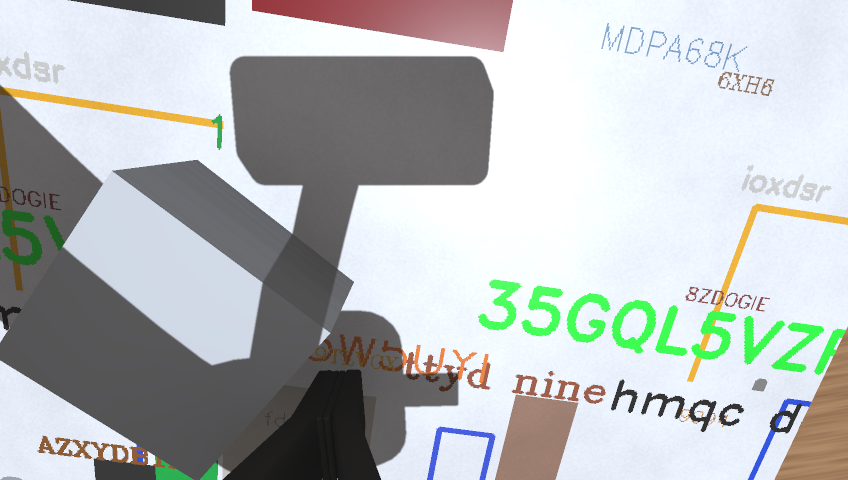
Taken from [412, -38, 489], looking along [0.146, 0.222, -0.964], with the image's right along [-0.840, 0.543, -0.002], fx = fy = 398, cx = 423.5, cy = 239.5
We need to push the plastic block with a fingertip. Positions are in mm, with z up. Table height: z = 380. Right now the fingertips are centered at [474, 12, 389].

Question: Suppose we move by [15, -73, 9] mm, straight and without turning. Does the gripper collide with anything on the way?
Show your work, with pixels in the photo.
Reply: Path of the gripper's tip: [342, 399] to [99, 229]
Height above the table: 9 mm to 18 mm
After 7 mm, a finger hits the plastic block at [262, 405].
Answer: Yes

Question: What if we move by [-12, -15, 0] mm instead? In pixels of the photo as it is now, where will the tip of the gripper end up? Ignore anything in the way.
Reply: [345, 342]

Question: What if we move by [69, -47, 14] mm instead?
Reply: [5, 427]

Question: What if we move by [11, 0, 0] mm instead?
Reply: [313, 416]
